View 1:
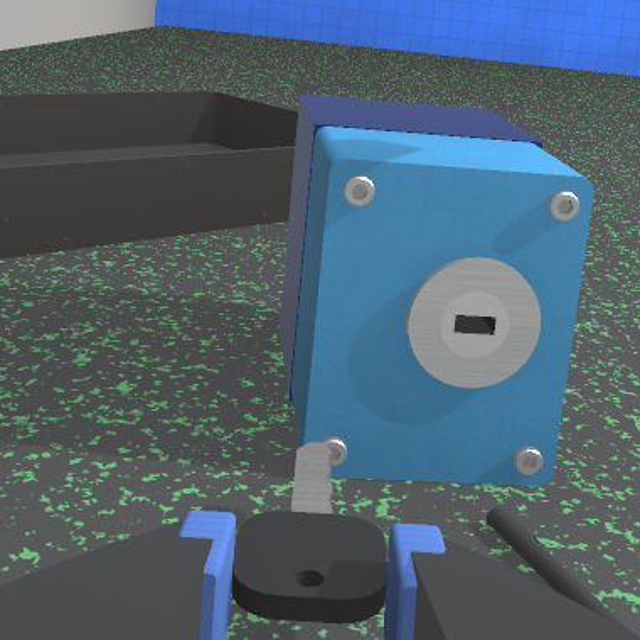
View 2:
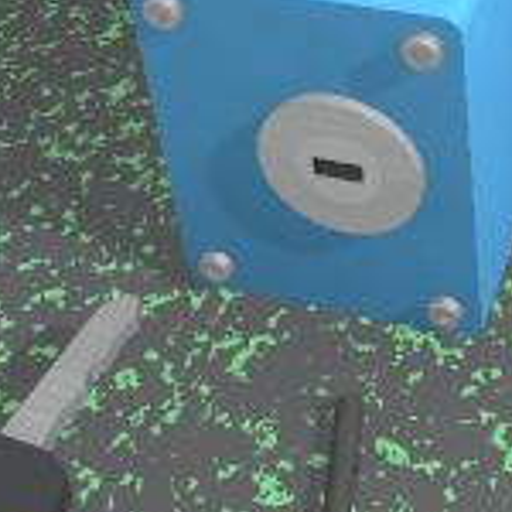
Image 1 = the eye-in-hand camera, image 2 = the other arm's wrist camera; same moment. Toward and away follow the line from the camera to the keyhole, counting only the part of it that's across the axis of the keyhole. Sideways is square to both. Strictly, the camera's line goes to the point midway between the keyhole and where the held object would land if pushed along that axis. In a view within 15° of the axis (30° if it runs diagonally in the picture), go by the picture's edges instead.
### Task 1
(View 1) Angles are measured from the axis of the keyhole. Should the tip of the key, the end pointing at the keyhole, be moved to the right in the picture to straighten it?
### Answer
No

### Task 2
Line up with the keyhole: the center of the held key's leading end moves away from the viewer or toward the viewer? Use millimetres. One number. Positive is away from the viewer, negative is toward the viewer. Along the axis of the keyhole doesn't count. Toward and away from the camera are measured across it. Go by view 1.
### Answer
-6

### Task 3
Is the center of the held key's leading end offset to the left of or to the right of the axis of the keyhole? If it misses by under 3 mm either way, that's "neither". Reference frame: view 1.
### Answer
left
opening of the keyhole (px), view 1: (475, 324)
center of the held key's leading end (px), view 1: (317, 449)
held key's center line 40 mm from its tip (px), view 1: (309, 583)
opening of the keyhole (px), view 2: (338, 170)
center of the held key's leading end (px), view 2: (135, 301)
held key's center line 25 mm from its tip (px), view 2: (18, 452)
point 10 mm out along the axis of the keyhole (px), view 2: (309, 222)
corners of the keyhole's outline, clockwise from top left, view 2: (311, 156), (362, 165), (364, 183), (314, 174)
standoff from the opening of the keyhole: 13 mm
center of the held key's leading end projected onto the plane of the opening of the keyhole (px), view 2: (179, 235)
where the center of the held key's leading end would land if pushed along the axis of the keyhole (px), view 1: (311, 418)
